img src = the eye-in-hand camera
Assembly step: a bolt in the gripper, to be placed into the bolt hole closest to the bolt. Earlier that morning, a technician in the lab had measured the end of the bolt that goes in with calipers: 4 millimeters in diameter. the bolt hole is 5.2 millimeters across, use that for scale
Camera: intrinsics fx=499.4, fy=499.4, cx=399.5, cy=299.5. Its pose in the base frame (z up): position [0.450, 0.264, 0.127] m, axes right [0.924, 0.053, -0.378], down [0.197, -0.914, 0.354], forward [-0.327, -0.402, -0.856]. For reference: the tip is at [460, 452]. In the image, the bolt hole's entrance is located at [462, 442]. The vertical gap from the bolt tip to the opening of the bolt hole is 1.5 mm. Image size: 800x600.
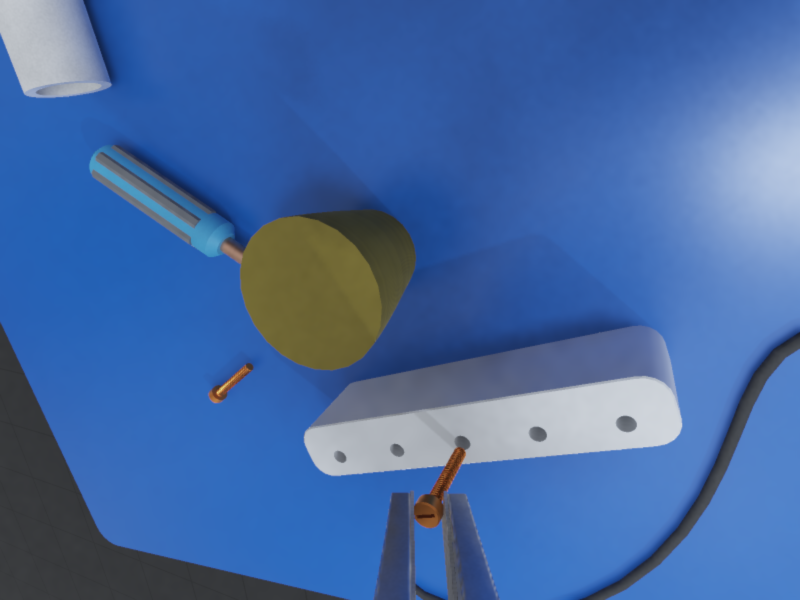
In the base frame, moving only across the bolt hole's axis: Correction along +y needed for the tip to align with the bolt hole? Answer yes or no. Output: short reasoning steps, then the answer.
Move right ≈ -0.6 mm, along [0.97, -0.23, 0.00]
Move to the far side ≈ -2.4 mm, along [-0.23, -0.97, 0.00]
y: -0.6 × -0.23 + -2.4 × -0.97 = 2.5 mm
Final answer: Yes
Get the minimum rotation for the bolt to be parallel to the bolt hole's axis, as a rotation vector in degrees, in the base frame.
[5, 1, 0]
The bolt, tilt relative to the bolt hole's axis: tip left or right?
Right
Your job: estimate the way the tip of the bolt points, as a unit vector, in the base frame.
[0.02, -0.09, -1.00]
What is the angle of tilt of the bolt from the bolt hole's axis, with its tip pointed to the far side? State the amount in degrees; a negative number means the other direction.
5
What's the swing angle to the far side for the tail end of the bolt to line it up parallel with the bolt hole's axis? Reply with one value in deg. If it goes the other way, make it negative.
5
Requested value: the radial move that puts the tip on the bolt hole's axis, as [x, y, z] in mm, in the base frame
[-0.1, 2.5, 0.0]
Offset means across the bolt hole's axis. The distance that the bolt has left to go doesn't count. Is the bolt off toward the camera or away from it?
away
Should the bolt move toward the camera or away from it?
toward
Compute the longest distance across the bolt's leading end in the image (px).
13 px
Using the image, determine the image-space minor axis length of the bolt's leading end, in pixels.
10 px
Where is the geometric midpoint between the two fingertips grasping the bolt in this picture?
[427, 505]
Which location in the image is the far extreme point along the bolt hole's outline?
[459, 448]
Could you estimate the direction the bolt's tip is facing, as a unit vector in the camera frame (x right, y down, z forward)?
[0.39, -0.26, 0.88]
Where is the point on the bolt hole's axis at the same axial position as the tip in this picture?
[460, 445]
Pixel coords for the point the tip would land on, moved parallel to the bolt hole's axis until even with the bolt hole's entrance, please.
[461, 449]
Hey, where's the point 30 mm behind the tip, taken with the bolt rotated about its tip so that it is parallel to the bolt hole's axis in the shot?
[428, 524]
